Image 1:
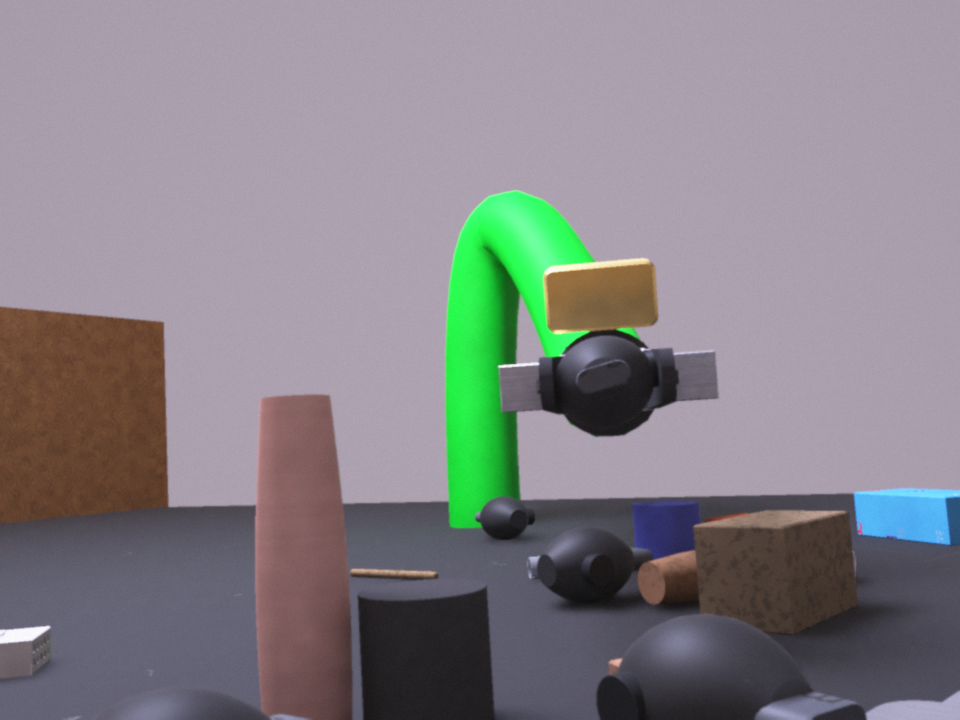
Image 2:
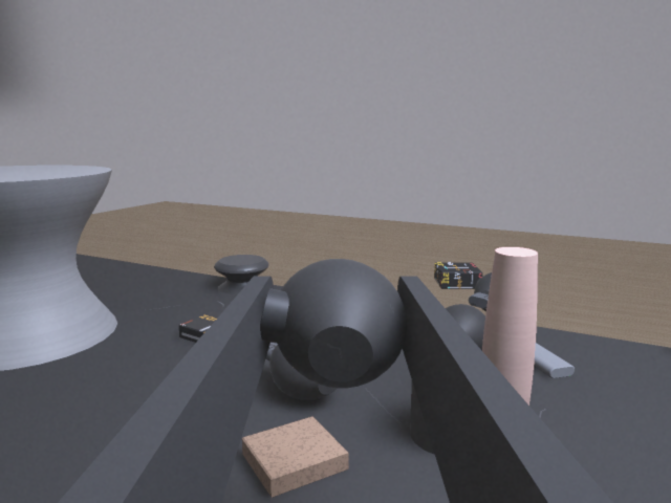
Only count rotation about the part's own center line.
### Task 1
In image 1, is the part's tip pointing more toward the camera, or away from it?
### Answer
Toward

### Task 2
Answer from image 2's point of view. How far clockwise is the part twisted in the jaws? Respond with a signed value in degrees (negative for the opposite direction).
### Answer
+13

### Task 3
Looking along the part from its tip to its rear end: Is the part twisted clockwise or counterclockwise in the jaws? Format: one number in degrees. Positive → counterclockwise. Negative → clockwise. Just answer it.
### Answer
+13
